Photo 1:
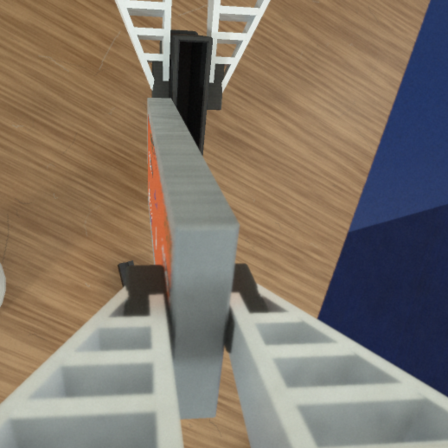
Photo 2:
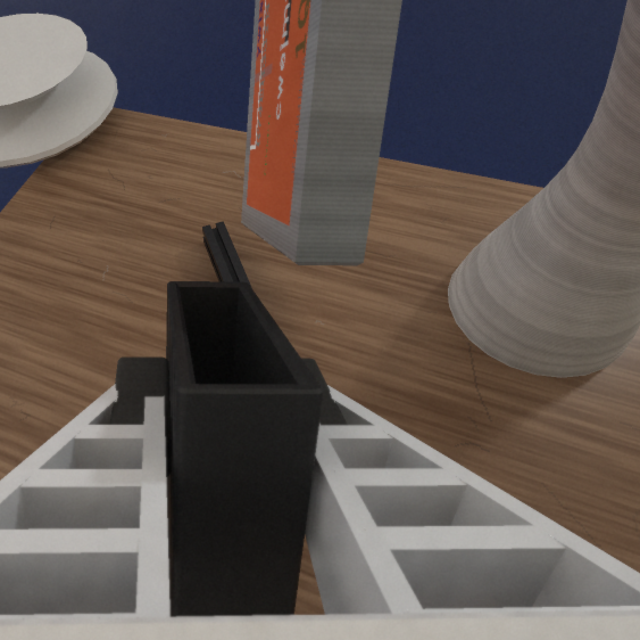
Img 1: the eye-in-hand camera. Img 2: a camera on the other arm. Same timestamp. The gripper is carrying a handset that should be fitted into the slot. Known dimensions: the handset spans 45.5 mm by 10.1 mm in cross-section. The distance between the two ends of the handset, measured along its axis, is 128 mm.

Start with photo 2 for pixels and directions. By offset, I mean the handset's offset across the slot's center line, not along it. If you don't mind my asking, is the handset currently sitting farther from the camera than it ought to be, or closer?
farther
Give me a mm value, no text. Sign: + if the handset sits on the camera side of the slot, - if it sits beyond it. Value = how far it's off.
-23
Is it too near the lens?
No
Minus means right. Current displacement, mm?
-10 mm
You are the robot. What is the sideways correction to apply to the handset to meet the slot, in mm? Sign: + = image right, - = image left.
-10 mm
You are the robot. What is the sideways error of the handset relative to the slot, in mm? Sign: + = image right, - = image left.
+10 mm
